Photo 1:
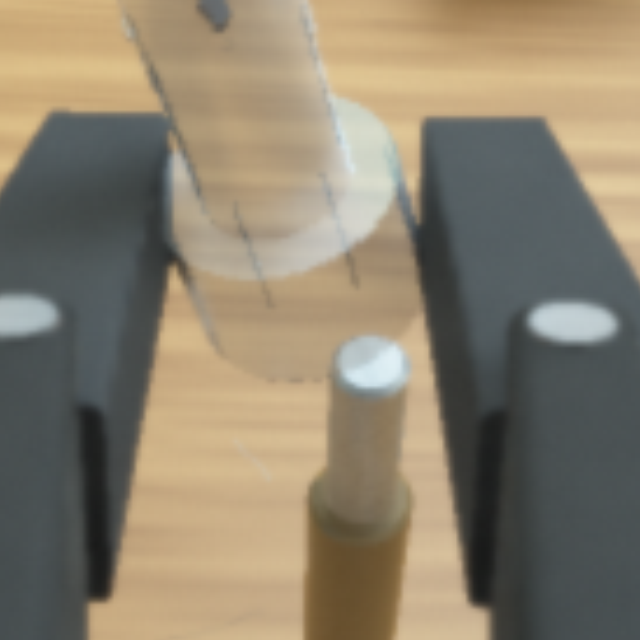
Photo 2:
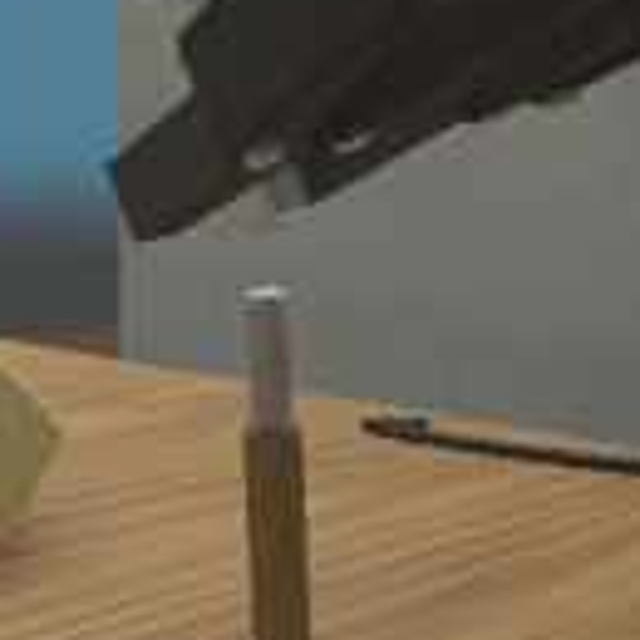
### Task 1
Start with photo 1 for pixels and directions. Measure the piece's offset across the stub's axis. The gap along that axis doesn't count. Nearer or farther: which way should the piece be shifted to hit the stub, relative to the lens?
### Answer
Farther

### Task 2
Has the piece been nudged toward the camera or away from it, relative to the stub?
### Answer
Toward it

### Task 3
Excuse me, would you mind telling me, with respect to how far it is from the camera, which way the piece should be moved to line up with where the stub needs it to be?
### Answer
Farther from the camera

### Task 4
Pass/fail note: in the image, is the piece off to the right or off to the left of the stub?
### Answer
Off to the left

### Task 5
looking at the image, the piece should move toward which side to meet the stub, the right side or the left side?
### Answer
the right side

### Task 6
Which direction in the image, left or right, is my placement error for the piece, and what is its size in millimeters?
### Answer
Left, 5 mm

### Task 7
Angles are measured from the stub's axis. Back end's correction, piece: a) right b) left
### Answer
a

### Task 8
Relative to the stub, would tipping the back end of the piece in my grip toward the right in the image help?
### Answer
Yes

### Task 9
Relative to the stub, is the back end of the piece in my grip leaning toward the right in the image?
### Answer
No
